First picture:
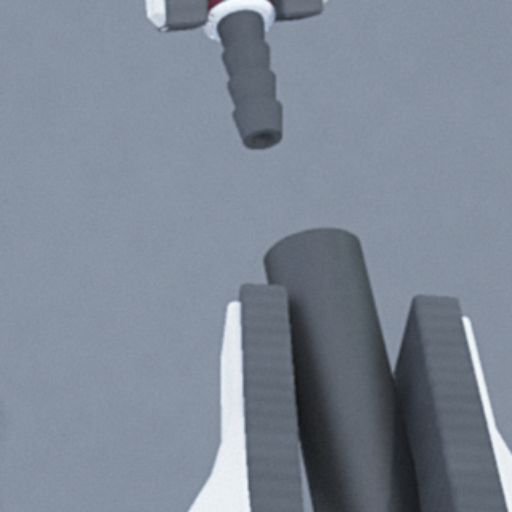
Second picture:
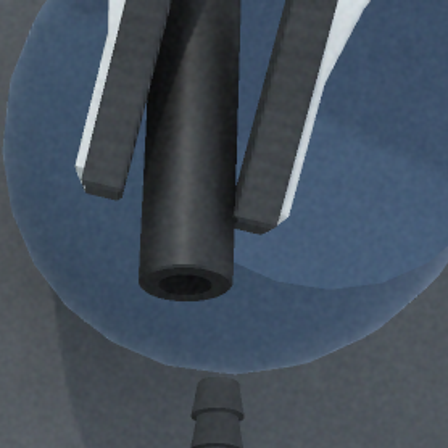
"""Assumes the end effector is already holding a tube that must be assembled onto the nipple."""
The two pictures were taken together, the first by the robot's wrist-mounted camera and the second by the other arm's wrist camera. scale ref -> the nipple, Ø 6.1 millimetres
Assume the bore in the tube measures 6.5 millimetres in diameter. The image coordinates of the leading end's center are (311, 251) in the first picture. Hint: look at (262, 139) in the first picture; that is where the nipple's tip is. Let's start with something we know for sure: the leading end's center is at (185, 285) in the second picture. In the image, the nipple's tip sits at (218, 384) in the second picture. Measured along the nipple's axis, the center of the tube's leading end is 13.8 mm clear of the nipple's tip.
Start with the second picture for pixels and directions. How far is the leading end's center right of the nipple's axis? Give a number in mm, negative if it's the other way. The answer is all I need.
-4.2

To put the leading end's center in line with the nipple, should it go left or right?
Right

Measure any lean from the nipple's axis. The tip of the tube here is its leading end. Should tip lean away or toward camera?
toward

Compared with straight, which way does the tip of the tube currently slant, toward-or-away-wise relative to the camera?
Away from the camera

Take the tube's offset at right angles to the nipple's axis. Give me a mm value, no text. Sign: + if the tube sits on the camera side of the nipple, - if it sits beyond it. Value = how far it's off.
-2.5

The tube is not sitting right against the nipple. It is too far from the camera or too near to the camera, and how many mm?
Too far from the camera, by 2.5 mm.
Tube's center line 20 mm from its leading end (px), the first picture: (346, 411)
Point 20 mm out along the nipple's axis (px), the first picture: (293, 292)
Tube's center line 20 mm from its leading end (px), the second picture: (191, 137)
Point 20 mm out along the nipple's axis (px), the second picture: (221, 229)
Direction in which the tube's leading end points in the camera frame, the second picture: [-0.08, 0.96, -0.25]
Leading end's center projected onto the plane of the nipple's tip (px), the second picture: (181, 390)
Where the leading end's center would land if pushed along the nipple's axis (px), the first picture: (290, 150)
